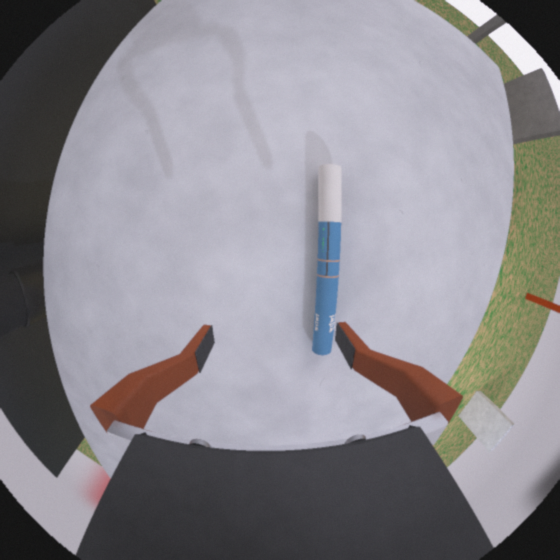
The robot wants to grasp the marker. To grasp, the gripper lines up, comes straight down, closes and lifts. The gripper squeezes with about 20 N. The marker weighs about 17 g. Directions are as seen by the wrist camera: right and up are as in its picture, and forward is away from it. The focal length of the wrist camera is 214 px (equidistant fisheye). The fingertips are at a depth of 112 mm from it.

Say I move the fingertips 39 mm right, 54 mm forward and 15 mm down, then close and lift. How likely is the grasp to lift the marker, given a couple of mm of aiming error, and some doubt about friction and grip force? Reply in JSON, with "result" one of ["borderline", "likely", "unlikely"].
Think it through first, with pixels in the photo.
Open fingertips: (283, 336) and (363, 331)
Their height above the table: 5 mm
Way in: clear.
The fingers overlap it by 12 mm from their tips.
Width at the pads: 15 mm
Once gripped, the pads press on it head-on.
Weight: about 17 g
Center of mass: (328, 263), 58 mm horizontally from the middle of where it's gripped
The pads can hold that.
Answer: {"result": "likely"}

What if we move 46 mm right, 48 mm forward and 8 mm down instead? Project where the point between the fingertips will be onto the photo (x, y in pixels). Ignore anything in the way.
(335, 327)

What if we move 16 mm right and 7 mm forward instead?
(302, 330)

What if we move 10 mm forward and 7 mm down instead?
(275, 341)

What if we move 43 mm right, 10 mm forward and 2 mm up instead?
(346, 325)

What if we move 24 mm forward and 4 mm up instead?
(275, 318)

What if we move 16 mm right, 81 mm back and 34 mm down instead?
(330, 515)

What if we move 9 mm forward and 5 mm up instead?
(275, 321)
